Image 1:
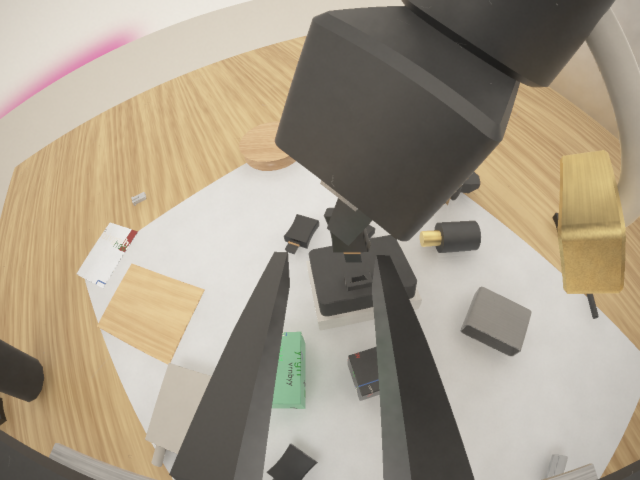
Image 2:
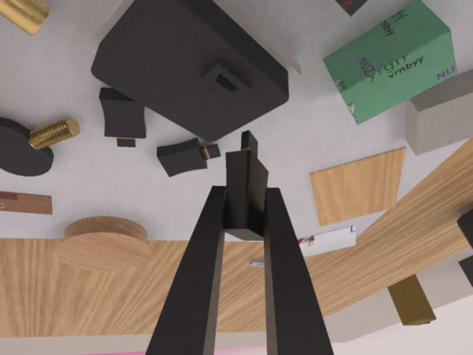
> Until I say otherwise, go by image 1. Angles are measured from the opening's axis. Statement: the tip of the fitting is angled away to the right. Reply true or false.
true

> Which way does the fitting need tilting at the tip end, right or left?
Left

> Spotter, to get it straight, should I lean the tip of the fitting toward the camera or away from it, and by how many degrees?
Away from the camera, 5°

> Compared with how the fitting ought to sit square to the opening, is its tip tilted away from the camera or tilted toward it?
Toward it

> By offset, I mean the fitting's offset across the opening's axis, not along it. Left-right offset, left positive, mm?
2.2 mm

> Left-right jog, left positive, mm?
-2.2 mm

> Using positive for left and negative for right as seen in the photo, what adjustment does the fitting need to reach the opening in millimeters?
-2.2 mm

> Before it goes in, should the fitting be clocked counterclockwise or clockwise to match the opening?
counterclockwise

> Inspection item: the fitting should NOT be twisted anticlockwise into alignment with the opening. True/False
False

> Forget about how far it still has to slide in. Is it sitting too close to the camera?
Yes
